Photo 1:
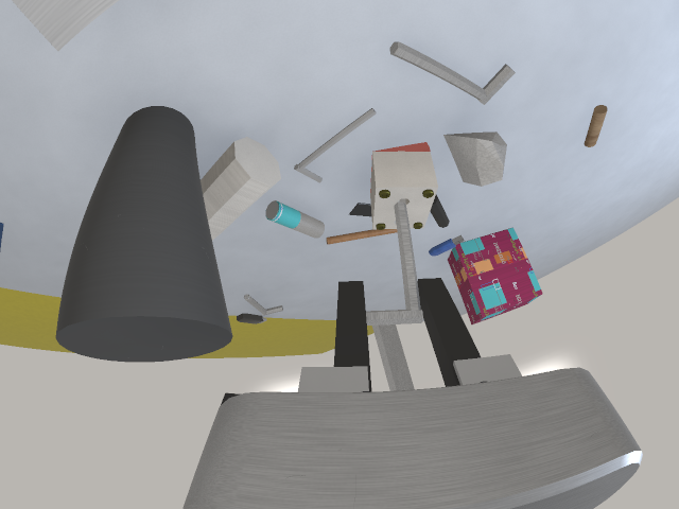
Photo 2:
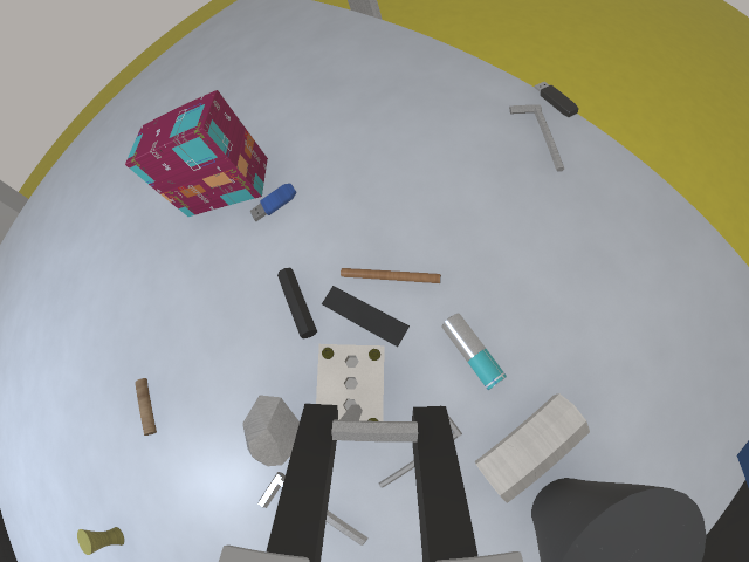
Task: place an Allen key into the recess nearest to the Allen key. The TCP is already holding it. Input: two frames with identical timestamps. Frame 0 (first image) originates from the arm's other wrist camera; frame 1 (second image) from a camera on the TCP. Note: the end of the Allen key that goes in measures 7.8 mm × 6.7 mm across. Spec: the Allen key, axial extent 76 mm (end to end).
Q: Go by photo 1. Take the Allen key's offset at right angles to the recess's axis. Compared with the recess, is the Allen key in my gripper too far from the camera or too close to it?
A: It's too close to the camera.

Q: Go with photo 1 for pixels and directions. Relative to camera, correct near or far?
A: Far

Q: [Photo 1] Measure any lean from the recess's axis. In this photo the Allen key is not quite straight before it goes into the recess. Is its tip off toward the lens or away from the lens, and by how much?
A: Away from the lens, 5.8°

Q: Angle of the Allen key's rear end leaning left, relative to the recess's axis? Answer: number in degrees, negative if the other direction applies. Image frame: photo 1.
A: -1.3

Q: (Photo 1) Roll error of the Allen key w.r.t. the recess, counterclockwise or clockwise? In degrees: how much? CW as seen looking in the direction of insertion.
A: 0.0°
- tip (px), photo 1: (399, 204)
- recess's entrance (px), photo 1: (403, 201)
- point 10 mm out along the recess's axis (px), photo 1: (405, 215)
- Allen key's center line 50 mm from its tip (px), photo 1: (409, 277)
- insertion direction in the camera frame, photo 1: [-0.01, -0.91, 0.41]
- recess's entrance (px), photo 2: (350, 405)
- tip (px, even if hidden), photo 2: (355, 410)
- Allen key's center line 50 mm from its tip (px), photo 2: (348, 422)
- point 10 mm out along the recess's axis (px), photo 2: (349, 404)
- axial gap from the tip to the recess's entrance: 4 mm
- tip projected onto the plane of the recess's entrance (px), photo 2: (355, 410)
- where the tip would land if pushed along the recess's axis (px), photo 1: (399, 199)
